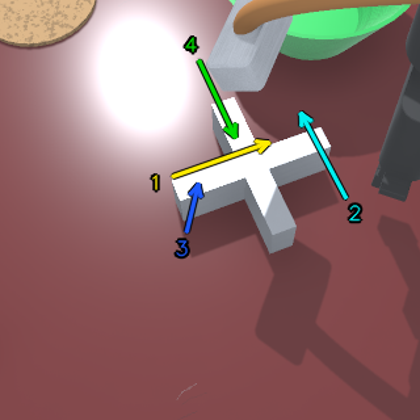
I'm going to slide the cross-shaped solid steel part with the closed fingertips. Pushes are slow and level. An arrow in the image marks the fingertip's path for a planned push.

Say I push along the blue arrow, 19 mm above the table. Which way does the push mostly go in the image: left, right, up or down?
up

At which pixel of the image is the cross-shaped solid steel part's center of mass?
(251, 174)

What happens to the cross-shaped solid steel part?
It slides, and turns clockwise by about 20° (seen from above).
